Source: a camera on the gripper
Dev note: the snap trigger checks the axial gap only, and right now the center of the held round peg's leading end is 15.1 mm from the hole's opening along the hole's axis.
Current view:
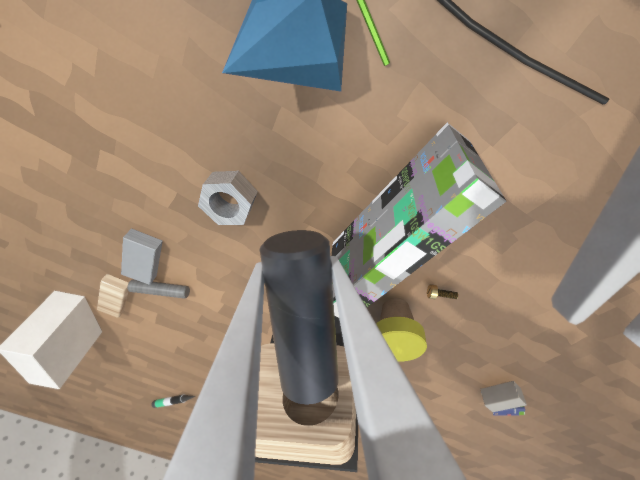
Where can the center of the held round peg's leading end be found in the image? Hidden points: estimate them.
(310, 382)
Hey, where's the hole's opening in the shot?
(310, 395)
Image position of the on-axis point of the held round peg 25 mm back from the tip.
(305, 343)
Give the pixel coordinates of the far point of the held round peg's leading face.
(303, 365)
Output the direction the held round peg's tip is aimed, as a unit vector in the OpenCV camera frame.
[0.07, 0.93, 0.37]
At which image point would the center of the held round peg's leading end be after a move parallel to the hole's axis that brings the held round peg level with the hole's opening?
(314, 396)
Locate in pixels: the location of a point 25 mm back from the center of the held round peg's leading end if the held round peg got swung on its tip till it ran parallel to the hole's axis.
(302, 355)
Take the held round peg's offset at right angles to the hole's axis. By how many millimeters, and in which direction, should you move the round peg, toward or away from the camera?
1 mm away from the camera
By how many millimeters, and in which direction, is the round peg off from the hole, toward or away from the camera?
1 mm toward the camera
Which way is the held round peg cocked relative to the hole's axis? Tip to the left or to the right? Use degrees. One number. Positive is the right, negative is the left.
-8
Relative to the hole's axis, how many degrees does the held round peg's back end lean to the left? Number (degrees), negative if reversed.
-8
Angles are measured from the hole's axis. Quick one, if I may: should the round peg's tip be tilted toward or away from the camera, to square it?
Away
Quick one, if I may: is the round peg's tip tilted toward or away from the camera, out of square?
Toward
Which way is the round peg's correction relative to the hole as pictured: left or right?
Left
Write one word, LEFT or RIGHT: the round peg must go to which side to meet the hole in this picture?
LEFT
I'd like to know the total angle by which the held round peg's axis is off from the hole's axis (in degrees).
17
